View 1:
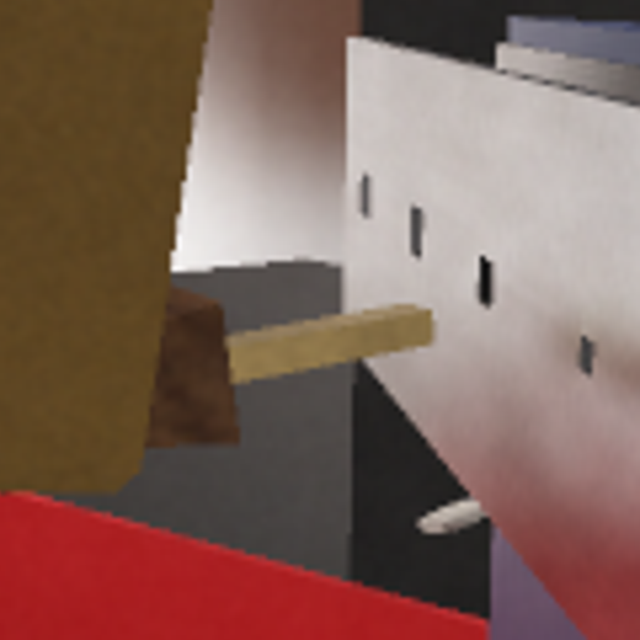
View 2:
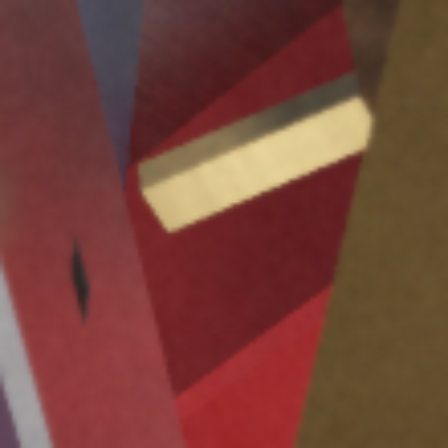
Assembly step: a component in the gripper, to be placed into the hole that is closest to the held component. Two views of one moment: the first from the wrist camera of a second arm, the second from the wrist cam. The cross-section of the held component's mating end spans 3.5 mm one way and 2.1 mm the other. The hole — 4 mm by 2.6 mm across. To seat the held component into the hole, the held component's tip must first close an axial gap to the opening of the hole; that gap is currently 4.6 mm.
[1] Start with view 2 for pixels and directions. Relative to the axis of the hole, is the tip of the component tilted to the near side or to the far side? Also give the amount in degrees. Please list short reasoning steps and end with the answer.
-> If it were straight, the component would be seen about 81° from end-on
It's seen about 76° from end-on
Its rear end leans 81 - 76 = 5° to the near side, so its tip points to the far side
Answer: 5 deg to the far side
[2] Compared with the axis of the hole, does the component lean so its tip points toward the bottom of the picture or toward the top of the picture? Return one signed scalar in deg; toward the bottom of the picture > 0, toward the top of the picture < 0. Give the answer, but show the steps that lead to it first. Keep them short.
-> Tip at (153, 198)
10 mm back along its center line: (317, 127)
If it were straight, that would be at (332, 179)
The difference has a component of 53.0 px toward the top of the picture
At about 18.49 px/mm, that's 53.0 / 18.49 = 2.9 mm
Its rear end leans asin(2.9 / 10) = 17° that way, so its tip points toward the bottom of the picture
Answer: 17
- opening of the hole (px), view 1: (485, 282)
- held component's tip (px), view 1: (422, 322)
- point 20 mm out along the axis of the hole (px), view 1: (158, 278)
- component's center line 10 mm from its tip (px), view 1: (267, 352)
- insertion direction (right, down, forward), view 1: [0.96, -0.01, 0.27]
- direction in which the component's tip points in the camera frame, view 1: [0.85, -0.21, 0.48]
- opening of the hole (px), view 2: (80, 280)
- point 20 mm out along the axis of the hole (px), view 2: (438, 242)
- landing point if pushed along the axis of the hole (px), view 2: (71, 207)
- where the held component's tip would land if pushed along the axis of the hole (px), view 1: (495, 323)
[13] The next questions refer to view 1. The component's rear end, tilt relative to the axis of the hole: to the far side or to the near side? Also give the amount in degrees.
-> 15 deg to the near side
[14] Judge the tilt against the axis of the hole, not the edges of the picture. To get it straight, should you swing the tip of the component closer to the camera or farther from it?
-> closer
